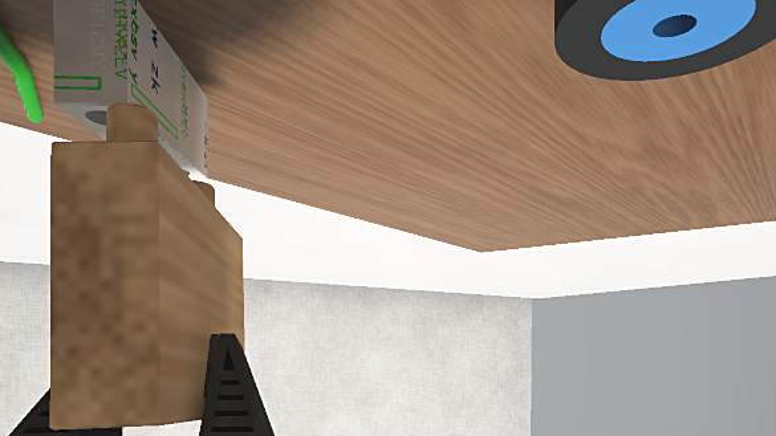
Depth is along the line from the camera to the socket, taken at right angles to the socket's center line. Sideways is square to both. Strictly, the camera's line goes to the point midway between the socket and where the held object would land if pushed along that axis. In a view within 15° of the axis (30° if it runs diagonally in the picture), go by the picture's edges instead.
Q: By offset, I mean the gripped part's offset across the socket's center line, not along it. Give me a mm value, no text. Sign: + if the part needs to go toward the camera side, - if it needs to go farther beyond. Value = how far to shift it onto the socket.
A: -21.4
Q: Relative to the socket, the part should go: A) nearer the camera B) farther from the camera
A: B
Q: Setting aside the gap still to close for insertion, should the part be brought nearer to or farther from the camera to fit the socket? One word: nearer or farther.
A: farther
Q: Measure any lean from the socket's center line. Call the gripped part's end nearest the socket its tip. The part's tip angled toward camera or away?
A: away
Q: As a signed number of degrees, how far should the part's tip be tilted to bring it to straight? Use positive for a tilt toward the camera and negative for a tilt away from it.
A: +5°
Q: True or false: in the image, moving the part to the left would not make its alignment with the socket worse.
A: True
